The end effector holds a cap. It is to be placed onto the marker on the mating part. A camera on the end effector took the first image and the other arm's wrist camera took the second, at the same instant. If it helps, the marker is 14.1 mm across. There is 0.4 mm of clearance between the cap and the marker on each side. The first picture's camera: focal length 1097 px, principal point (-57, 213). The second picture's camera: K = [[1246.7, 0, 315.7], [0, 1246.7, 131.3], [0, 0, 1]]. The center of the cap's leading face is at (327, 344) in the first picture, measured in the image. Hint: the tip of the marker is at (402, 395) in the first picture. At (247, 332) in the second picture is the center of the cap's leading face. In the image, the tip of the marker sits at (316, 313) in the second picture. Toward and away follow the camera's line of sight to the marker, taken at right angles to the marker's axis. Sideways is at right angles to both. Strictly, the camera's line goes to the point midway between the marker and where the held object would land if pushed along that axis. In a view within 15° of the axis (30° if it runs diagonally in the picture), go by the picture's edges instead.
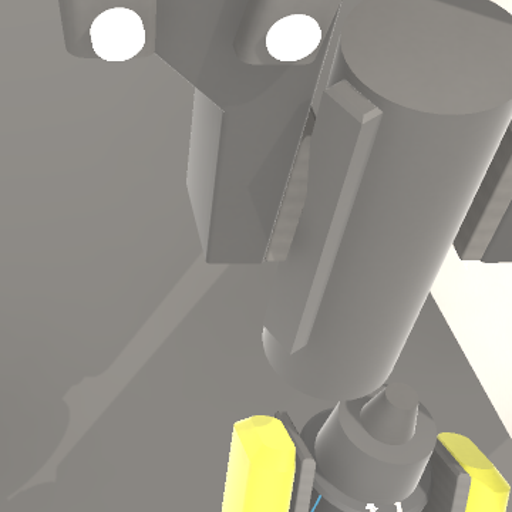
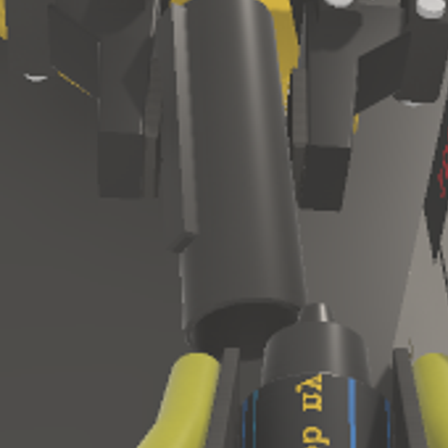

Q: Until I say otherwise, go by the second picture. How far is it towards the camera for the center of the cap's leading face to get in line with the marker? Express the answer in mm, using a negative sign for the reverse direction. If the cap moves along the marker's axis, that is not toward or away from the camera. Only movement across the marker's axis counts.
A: 6
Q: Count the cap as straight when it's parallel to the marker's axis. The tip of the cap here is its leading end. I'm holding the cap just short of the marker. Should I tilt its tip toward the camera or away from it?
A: Toward the camera.
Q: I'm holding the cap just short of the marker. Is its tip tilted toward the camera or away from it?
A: Away from the camera.
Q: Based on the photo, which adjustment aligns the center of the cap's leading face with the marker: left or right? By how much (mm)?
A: right, 9 mm
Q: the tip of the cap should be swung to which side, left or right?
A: left
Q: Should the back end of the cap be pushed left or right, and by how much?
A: Right, 7°
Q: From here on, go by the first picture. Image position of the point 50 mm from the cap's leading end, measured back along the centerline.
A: (422, 83)
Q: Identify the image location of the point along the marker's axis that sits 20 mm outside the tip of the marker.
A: (458, 295)
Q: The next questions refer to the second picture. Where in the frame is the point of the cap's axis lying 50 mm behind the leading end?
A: (223, 51)
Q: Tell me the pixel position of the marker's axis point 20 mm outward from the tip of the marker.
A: (316, 199)
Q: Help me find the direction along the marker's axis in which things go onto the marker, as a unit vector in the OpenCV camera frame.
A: [0.00, 0.69, -0.73]
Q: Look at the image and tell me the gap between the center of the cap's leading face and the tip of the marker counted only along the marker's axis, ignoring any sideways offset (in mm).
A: 2 mm
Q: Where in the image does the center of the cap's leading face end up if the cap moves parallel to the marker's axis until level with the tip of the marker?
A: (247, 342)
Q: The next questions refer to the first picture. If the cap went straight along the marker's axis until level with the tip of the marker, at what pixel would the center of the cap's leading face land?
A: (324, 352)
